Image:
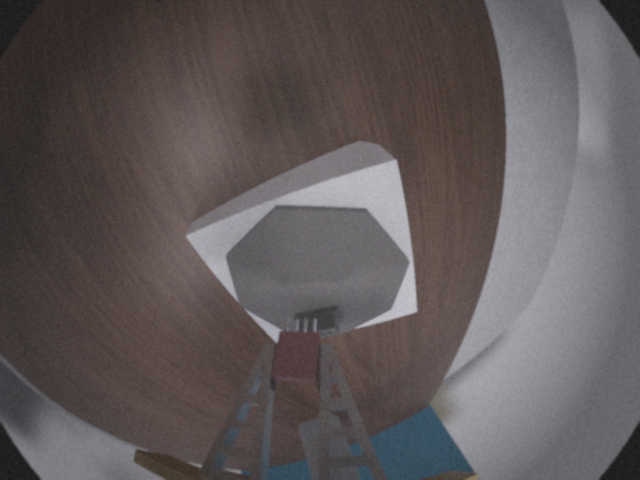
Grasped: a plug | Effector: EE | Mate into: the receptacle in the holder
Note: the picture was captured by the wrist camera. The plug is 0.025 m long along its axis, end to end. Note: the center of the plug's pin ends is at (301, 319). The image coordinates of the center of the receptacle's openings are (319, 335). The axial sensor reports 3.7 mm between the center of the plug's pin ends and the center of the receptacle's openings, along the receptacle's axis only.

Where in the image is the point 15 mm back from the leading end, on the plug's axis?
(297, 353)
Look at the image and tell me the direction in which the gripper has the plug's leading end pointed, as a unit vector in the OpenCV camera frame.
[0.05, -0.63, 0.77]
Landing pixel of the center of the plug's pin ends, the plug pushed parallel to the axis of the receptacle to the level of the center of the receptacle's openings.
(302, 311)
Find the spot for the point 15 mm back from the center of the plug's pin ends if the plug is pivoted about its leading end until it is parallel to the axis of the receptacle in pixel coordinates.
(300, 352)
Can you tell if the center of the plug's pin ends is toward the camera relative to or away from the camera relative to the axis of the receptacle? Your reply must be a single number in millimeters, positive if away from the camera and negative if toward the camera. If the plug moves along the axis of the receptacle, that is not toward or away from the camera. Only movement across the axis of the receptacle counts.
-18.2
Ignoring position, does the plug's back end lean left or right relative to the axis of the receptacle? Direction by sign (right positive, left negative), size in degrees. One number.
-3.5
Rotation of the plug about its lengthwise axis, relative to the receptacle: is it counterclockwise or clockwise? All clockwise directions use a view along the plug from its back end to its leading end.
Clockwise
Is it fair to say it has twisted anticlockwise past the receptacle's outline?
No
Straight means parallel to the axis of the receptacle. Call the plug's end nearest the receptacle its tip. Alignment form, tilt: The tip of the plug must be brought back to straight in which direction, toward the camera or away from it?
The tip must be brought back 4.2° away from the camera.
